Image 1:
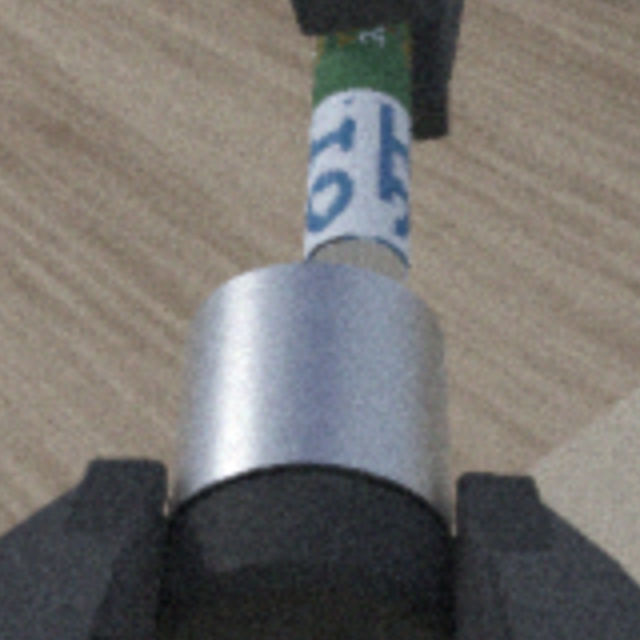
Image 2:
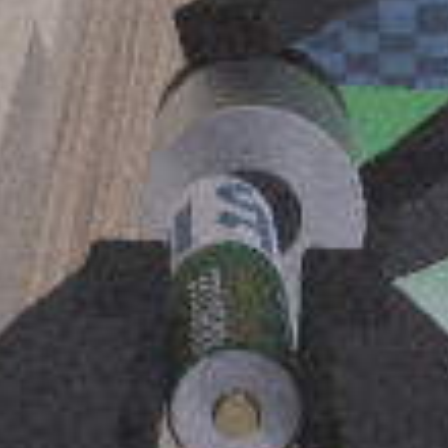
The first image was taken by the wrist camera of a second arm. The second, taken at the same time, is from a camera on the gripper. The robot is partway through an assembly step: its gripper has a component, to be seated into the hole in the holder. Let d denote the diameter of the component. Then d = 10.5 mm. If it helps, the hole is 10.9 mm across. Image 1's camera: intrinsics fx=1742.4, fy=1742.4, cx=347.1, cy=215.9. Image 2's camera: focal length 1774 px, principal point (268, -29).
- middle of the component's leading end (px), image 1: (356, 272)
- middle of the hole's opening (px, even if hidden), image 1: (315, 348)
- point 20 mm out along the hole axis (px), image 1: (321, 197)
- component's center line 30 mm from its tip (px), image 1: (362, 62)
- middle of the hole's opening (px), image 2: (250, 217)
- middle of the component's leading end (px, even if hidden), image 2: (219, 226)
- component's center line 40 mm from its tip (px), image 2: (234, 389)
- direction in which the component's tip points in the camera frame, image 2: [-0.06, -0.17, 0.98]
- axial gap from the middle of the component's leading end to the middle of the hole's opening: 12 mm
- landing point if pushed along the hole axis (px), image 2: (222, 188)
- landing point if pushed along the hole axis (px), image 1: (355, 365)

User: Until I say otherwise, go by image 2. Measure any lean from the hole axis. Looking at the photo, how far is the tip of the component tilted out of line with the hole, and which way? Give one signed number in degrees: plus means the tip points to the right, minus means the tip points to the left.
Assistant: -3°

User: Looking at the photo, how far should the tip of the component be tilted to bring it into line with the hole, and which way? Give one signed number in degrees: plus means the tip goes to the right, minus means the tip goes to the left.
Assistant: 3°

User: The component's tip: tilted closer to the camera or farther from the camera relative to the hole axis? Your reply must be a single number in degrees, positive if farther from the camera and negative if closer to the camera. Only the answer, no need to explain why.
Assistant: 1

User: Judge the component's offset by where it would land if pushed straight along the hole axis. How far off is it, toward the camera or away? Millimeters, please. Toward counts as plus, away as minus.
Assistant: +3 mm

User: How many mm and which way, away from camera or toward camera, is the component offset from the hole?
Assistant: 3 mm toward the camera.
